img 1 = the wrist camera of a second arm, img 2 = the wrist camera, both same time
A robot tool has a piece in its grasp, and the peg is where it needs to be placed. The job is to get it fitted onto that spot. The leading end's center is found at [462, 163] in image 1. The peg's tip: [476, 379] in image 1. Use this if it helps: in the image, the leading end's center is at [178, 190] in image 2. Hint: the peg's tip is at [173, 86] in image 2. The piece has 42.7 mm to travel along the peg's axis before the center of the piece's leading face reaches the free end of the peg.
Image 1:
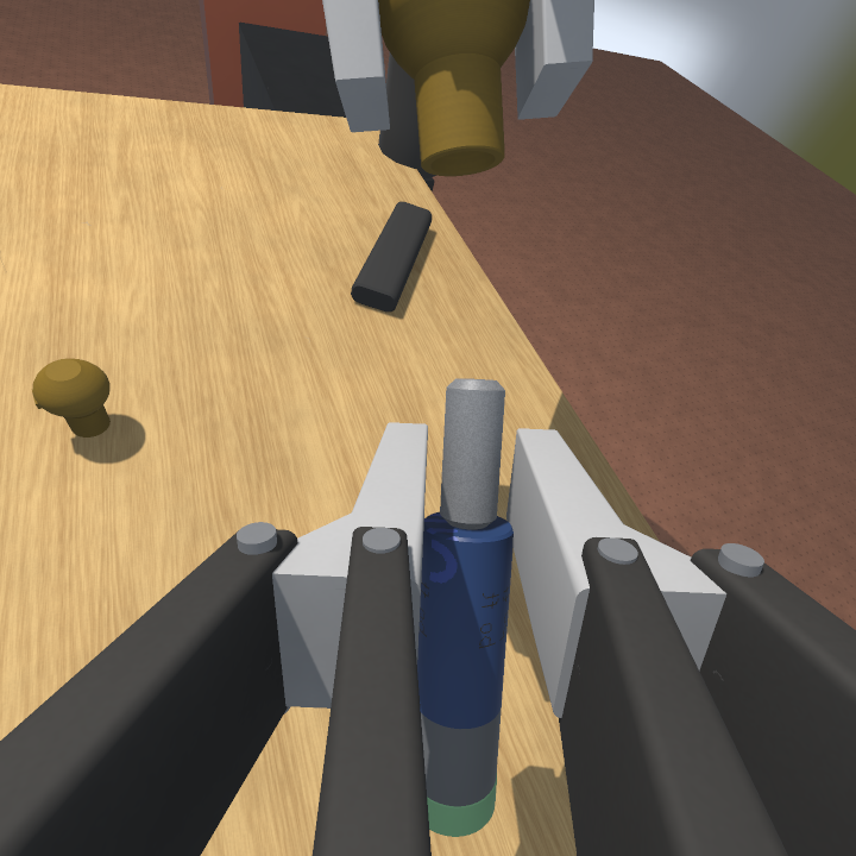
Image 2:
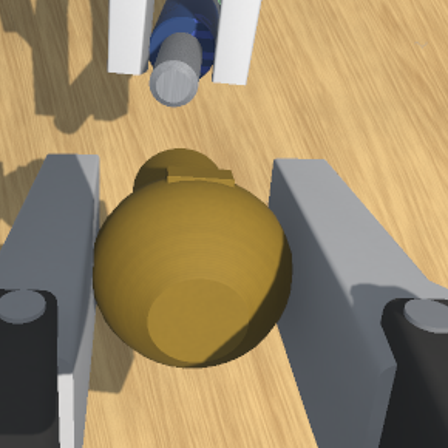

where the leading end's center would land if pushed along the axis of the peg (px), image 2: [191, 106]
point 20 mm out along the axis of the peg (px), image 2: [165, 117]

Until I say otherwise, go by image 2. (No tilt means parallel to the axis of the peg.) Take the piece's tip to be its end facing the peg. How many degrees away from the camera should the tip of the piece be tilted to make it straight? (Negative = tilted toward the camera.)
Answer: -4°

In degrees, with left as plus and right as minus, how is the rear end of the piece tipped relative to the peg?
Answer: -7°
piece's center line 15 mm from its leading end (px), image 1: [457, 79]
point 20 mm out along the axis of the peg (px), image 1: [482, 277]

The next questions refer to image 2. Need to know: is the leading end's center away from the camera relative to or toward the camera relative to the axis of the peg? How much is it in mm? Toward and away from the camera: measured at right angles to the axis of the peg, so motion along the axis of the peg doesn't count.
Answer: 4 mm away

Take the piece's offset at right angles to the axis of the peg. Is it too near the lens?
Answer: No

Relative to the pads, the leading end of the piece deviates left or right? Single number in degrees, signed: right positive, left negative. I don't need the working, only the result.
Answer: 0
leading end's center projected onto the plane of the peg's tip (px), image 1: [451, 377]
